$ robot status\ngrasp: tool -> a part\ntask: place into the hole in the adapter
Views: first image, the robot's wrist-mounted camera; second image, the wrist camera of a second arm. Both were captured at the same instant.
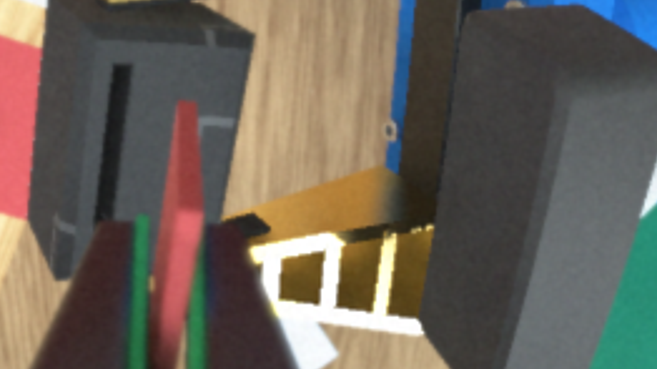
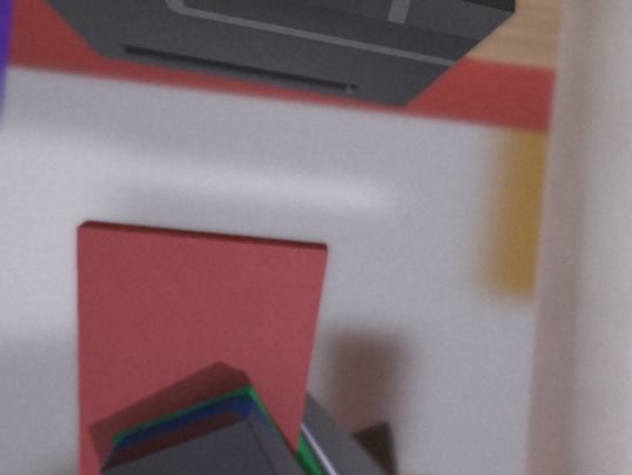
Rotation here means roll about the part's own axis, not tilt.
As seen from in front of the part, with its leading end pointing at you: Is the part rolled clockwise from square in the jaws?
no
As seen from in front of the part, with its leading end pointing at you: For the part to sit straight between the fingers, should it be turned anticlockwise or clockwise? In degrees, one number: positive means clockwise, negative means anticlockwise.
6.4
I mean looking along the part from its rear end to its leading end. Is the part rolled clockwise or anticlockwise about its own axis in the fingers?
clockwise
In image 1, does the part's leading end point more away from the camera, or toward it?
away
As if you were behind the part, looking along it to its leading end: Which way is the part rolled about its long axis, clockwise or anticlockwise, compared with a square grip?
clockwise
